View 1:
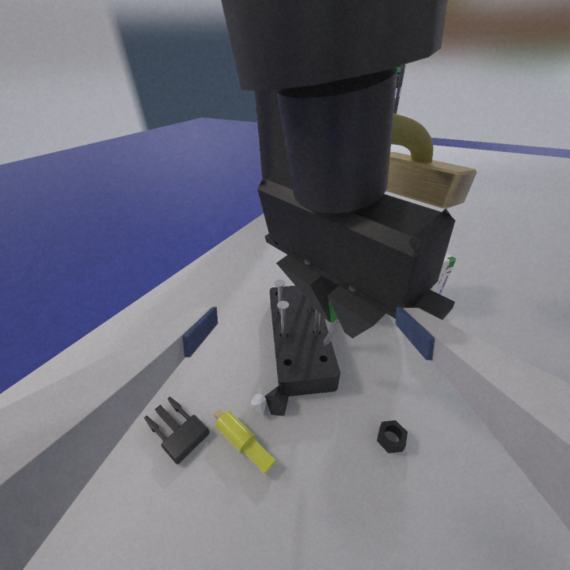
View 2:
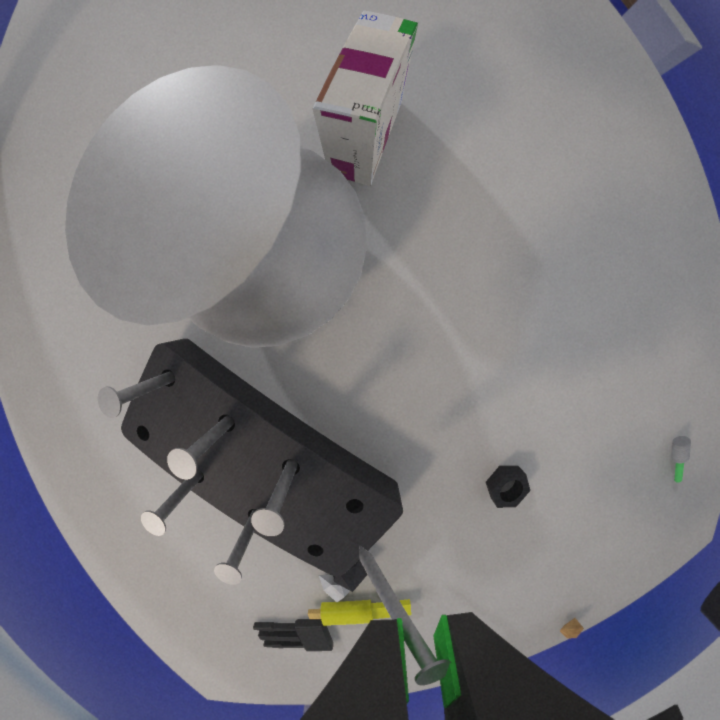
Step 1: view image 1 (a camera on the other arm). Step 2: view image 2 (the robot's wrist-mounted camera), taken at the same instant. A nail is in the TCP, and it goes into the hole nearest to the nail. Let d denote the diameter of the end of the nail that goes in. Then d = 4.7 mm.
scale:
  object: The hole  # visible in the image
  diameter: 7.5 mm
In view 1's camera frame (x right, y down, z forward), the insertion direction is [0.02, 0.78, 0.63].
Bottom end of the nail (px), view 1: (323, 345)
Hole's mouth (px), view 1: (323, 358)
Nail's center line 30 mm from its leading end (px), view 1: (335, 326)
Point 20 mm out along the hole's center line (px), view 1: (324, 343)
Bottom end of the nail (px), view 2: (360, 546)
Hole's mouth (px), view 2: (354, 506)
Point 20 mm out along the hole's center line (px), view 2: (354, 534)
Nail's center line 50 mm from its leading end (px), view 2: (417, 646)
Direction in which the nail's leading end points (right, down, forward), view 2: [-0.30, -0.12, 0.95]
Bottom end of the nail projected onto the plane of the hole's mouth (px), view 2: (360, 513)
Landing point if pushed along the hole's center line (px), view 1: (322, 362)
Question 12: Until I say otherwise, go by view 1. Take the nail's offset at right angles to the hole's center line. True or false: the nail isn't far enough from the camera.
True
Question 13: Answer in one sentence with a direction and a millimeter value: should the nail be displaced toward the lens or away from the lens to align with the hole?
It should be displaced 4.3 mm away from the lens.
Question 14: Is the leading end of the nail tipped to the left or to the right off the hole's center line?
Left
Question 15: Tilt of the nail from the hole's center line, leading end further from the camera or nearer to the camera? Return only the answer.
Further
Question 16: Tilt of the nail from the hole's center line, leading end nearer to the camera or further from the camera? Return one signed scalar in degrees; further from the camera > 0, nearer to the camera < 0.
+10
